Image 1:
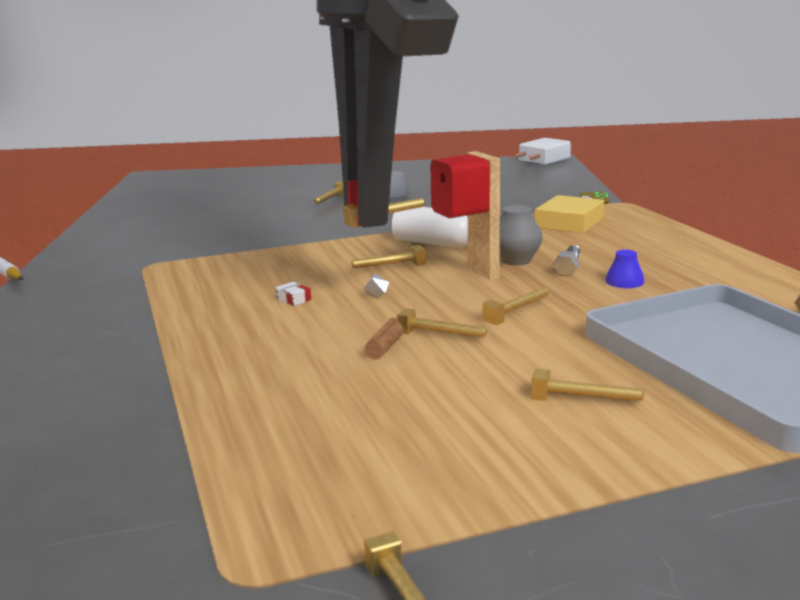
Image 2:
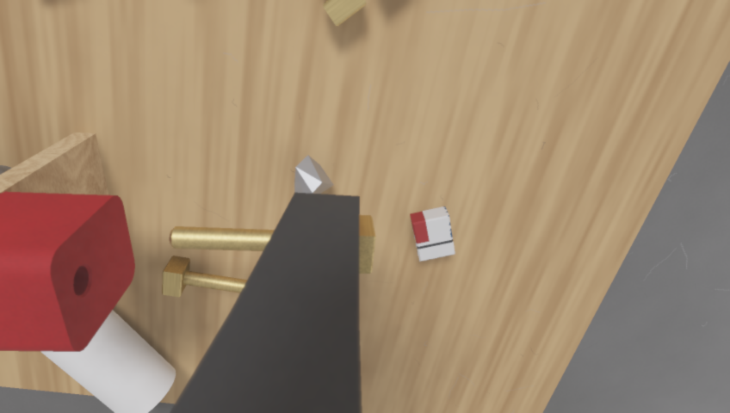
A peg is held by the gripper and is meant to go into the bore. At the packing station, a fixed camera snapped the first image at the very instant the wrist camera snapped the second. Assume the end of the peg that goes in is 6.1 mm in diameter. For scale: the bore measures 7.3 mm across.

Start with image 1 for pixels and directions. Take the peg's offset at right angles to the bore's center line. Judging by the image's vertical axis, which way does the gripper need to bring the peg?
Up

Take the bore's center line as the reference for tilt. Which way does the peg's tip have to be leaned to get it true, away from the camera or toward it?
Away

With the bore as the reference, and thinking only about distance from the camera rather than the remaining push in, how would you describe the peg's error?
Closer to the camera than the target
